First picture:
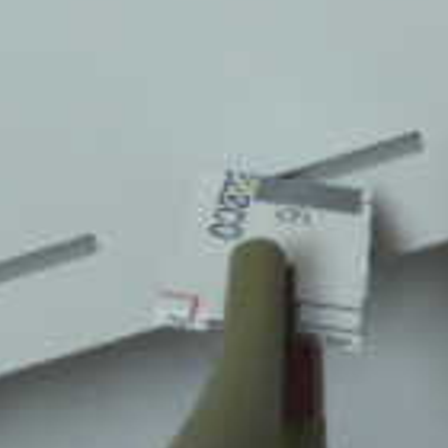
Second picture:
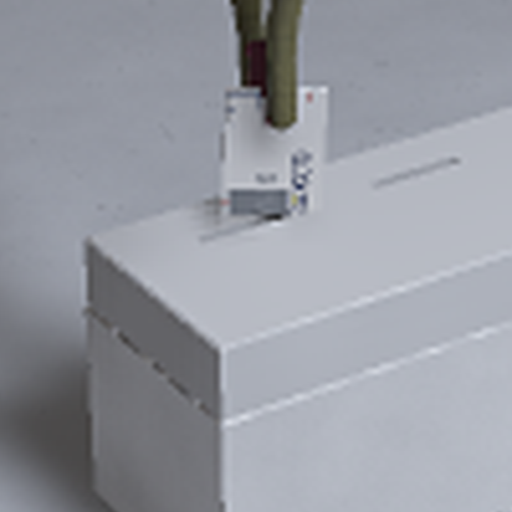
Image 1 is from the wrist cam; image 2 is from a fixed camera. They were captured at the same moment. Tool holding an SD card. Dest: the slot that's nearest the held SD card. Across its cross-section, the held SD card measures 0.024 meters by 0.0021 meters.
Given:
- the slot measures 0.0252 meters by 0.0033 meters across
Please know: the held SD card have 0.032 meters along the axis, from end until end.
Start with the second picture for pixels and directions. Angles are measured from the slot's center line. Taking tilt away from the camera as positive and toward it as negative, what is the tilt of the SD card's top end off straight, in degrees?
+3°
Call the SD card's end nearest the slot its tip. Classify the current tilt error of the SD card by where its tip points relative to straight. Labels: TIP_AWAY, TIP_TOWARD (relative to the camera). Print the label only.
TIP_TOWARD
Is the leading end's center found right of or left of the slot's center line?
Right
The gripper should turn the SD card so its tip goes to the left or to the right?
So the tip goes to the right.
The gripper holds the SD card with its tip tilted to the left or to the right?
The tip is tilted to the left.
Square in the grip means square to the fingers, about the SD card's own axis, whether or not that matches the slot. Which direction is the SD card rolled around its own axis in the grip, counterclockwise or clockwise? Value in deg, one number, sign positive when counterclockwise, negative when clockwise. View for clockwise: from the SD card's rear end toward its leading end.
-26
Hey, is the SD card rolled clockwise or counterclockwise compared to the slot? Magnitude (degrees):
Clockwise, 26 degrees
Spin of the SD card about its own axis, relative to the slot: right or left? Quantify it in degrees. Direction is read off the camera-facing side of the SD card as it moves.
Left, 26 degrees
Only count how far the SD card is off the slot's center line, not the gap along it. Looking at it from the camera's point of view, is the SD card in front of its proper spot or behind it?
behind
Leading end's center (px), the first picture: [286, 184]
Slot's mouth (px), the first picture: [336, 167]
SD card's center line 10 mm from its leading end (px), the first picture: [278, 224]
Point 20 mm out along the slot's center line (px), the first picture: [338, 243]
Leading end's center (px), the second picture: [271, 212]
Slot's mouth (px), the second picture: [244, 226]
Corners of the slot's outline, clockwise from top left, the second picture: [195, 237], [284, 209], [292, 215], [202, 243]
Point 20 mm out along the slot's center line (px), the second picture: [242, 151]
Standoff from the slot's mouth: 0.002 m
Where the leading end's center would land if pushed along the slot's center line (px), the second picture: [271, 219]
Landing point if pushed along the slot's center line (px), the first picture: [286, 178]
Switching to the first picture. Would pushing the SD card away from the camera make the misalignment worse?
Yes
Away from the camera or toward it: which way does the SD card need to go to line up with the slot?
toward
